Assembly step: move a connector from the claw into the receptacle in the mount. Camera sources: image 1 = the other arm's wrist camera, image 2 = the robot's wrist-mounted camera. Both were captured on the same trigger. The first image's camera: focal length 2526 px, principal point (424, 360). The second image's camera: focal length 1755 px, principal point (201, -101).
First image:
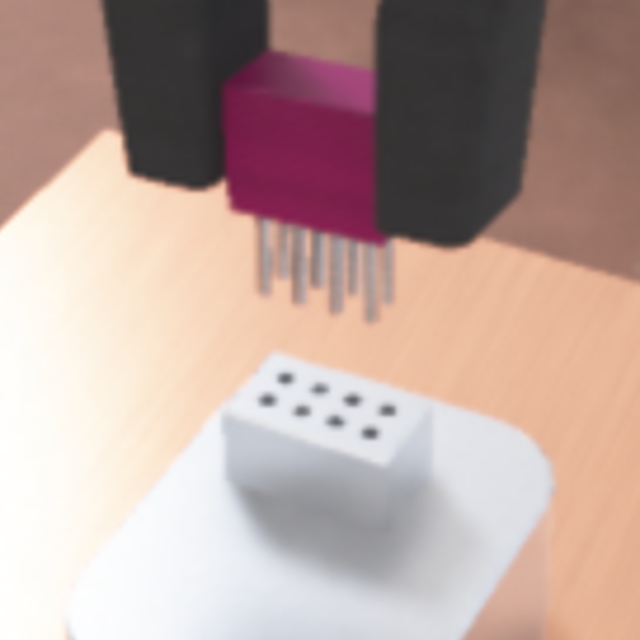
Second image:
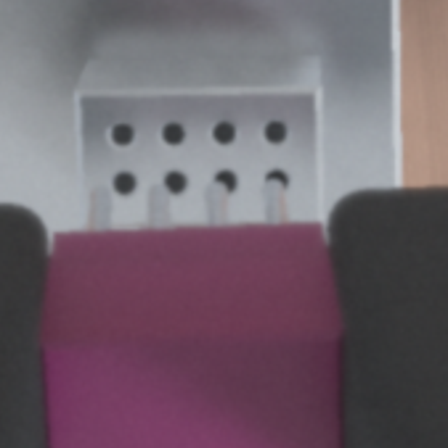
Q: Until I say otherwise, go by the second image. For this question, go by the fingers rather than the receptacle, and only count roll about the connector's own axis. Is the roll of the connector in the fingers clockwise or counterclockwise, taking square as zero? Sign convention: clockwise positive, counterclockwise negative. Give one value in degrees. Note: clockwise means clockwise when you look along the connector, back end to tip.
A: 0.0

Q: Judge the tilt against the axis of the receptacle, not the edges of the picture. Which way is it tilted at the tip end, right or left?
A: left

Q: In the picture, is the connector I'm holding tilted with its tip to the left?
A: Yes

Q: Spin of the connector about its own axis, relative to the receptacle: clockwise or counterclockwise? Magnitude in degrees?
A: 0.0°

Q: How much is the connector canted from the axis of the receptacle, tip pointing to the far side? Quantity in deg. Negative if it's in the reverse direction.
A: -6.4

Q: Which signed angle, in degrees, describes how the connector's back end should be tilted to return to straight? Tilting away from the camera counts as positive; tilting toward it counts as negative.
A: -6.4°
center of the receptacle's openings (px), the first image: (327, 404)
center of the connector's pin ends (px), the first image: (326, 298)
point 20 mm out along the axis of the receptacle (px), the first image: (324, 230)
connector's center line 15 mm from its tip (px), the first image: (324, 148)
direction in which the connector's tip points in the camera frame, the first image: [-0.01, 0.85, 0.52]
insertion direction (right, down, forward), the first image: [-0.01, 0.77, 0.64]
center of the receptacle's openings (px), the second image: (199, 159)
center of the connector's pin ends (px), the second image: (188, 219)
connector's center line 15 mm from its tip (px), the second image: (191, 344)
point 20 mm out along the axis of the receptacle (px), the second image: (182, 262)
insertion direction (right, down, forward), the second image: [0.05, -0.15, 0.99]
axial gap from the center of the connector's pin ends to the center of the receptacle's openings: 12.5 mm
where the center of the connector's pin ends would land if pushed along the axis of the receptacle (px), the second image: (198, 158)
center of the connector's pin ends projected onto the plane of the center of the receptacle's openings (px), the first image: (328, 404)
